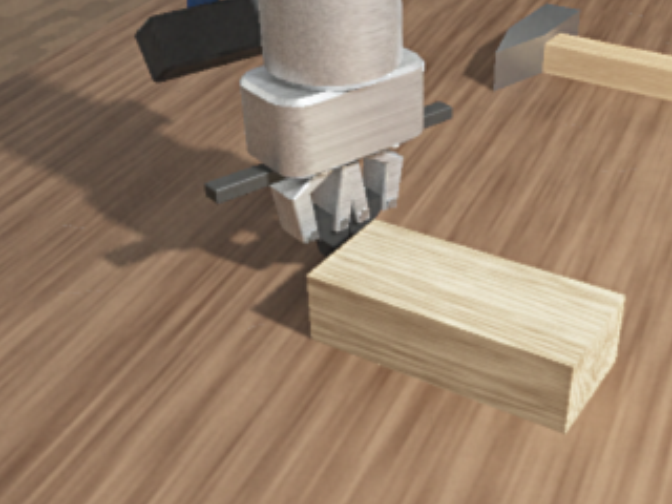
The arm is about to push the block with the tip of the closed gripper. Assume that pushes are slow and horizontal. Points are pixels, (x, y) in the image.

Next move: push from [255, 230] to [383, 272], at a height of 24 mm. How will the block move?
It slides along with almost no turn.
